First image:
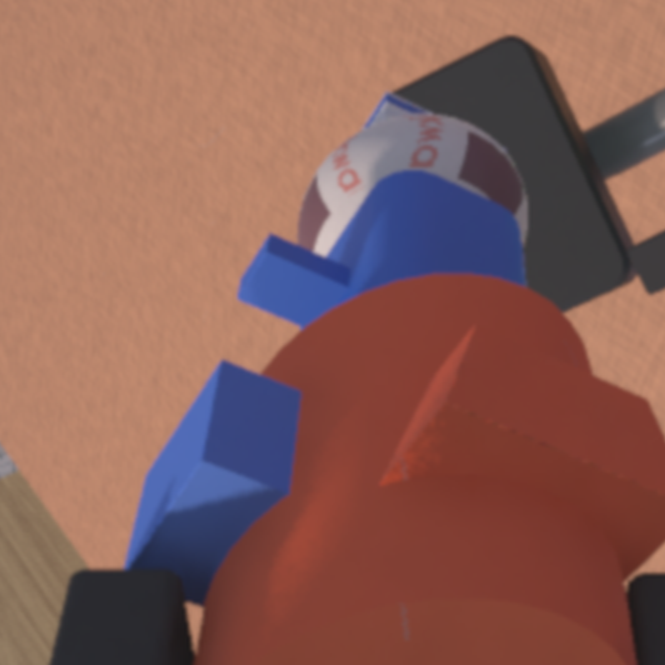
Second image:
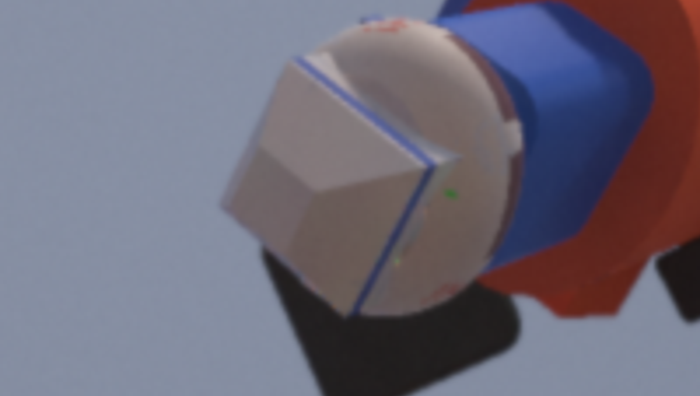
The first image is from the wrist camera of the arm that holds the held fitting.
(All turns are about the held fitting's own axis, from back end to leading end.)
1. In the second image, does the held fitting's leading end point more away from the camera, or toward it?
Toward
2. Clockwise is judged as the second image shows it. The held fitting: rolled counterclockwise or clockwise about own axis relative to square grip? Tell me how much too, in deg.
29° counterclockwise
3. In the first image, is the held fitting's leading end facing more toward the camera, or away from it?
Away
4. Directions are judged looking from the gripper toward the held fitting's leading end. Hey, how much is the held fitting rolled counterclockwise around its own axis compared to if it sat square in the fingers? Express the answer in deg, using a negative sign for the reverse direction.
-29
